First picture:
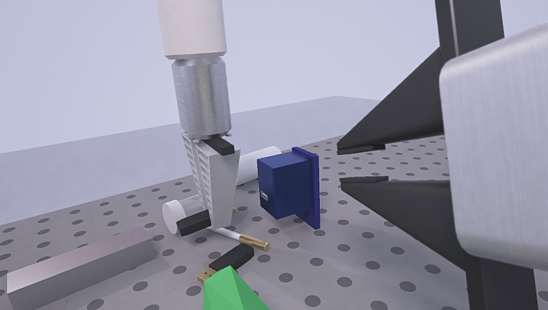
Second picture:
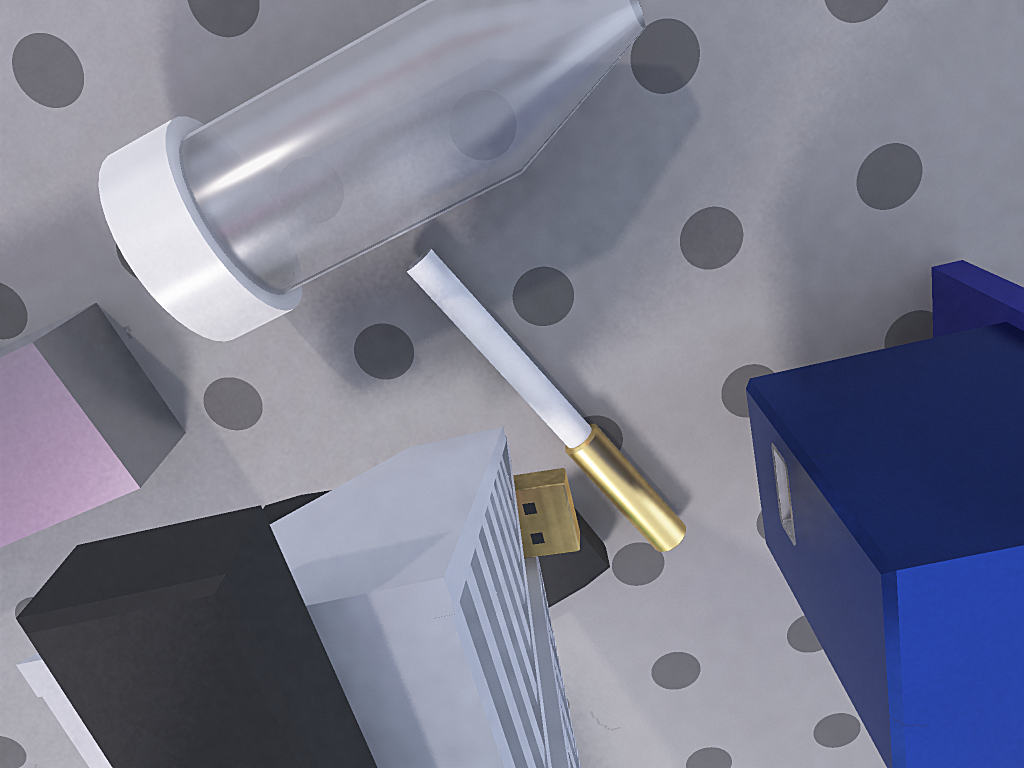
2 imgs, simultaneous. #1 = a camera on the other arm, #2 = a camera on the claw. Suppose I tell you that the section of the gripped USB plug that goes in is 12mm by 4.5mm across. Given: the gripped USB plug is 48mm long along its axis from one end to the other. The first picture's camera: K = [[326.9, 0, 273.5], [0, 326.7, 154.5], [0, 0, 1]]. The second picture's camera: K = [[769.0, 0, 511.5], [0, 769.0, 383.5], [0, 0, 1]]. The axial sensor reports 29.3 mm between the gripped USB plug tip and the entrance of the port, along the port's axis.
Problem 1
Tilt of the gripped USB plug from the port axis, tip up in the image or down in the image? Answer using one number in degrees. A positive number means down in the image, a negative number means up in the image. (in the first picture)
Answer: -5
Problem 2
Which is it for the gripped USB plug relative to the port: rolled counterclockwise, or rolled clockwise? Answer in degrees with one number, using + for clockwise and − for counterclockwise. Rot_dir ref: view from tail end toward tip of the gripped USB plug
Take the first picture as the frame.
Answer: +1
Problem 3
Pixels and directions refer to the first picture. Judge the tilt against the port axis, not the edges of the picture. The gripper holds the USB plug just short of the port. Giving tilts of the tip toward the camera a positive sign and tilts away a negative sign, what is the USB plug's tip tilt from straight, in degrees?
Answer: +3°
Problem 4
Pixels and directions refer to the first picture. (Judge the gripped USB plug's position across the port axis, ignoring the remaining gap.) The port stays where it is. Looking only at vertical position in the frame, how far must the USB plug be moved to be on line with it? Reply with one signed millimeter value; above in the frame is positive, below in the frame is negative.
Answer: +3 mm
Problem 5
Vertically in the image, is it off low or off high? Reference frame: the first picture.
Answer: Low
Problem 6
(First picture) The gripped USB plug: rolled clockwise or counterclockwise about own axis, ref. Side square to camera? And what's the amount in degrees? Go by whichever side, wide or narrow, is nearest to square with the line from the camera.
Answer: Hard to tell from this view: probably between 47° clockwise and 13° clockwise. A closer look or another angle would help.
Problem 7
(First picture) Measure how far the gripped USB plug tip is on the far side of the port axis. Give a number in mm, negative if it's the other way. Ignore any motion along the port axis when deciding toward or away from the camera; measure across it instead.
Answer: +4
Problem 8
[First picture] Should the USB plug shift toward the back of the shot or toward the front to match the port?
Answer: Toward the front
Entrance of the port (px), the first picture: (264, 196)
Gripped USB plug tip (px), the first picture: (233, 208)
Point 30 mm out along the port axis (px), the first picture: (232, 204)
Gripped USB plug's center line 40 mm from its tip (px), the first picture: (188, 225)
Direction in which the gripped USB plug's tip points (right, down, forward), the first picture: [0.87, -0.30, 0.39]
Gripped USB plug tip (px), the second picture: (572, 509)
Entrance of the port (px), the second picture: (783, 494)
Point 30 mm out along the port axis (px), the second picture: (573, 538)
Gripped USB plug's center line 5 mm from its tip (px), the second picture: (539, 514)
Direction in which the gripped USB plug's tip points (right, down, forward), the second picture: [0.97, -0.17, -0.18]
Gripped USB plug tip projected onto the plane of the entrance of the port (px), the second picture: (772, 467)
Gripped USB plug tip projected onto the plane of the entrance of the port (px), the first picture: (263, 199)
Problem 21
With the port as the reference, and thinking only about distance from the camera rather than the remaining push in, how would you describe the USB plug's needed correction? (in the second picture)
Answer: Closer to the camera
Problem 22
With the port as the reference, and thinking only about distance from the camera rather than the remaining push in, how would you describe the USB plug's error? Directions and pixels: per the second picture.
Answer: Further from the camera than the target
